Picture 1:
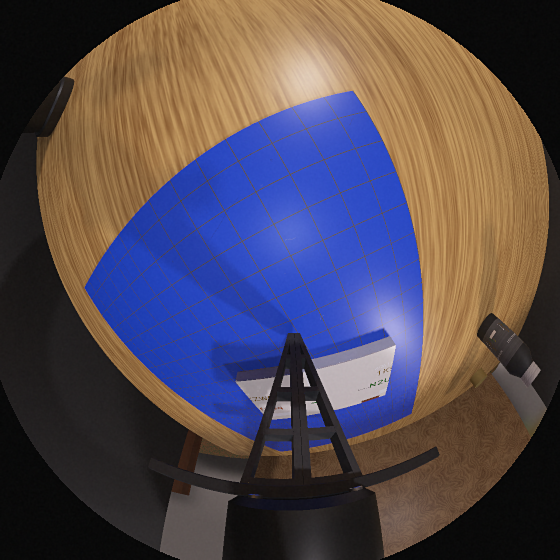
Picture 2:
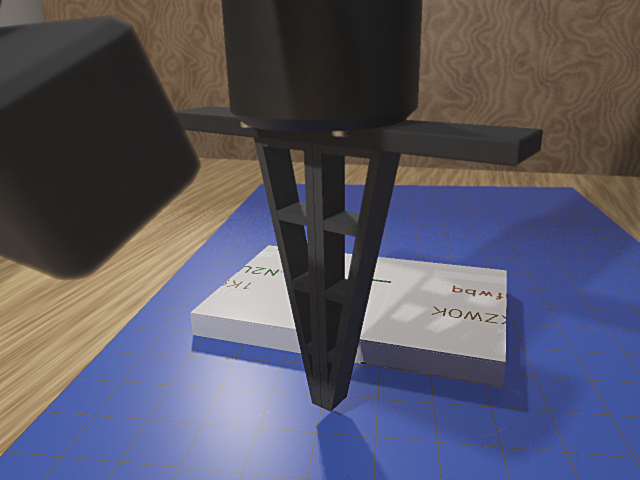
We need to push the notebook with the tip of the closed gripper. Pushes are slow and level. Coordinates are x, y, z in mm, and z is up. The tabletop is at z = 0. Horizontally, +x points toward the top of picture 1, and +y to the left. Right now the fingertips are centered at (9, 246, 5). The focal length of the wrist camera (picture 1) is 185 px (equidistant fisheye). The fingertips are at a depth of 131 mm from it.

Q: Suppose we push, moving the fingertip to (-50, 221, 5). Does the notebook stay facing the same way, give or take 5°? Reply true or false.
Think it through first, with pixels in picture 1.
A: The push goes from (293, 338) to (316, 382).
In picture 1, it goes mostly down.
The center of mass is at (321, 390).
The push's line passes through the center of mass.
Pushing down, through the center of mass, slides it with almost no turn.
Answer: true
